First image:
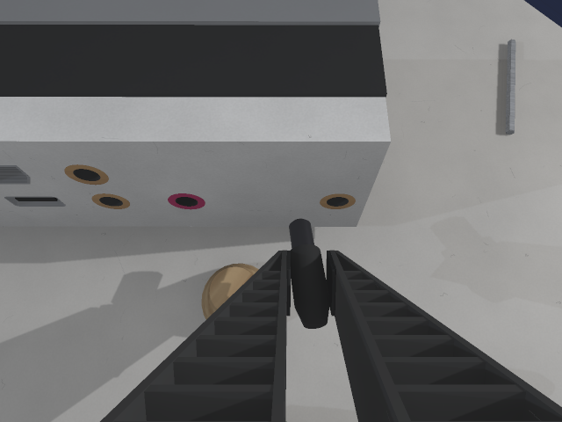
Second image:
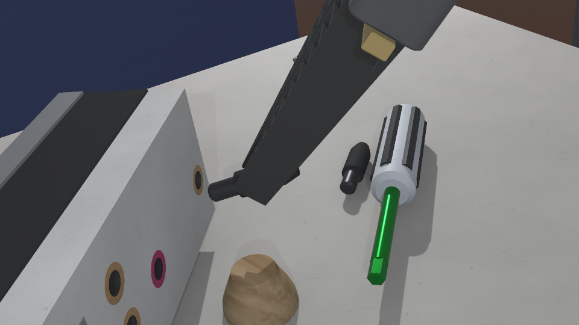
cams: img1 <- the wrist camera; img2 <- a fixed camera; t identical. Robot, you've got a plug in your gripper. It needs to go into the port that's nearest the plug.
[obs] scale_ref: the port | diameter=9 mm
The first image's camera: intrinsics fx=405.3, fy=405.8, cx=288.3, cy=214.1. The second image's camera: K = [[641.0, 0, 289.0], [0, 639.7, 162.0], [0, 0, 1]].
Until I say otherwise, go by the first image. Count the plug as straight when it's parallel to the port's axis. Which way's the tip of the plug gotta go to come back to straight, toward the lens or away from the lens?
Toward
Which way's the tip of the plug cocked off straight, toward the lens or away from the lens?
Away
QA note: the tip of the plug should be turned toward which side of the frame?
Right
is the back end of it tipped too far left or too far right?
right
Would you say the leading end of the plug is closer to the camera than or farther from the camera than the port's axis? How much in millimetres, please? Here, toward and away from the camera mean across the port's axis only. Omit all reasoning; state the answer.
Closer, 4.5 mm
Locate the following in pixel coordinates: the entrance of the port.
[337, 201]
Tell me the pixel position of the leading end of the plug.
[299, 223]
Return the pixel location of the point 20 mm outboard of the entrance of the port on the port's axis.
[340, 248]
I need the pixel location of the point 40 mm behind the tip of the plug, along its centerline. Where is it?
[314, 320]
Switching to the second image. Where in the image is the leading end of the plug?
[210, 193]
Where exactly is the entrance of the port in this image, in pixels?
[198, 180]
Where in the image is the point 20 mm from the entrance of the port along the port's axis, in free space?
[238, 178]
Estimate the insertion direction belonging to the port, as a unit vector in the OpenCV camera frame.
[-0.98, 0.04, 0.19]
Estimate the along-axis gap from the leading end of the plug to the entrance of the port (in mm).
10.8 mm
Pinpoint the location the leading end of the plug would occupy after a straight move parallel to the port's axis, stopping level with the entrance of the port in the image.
[187, 194]
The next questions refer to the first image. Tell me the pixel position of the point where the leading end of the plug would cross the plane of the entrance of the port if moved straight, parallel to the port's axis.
[299, 198]
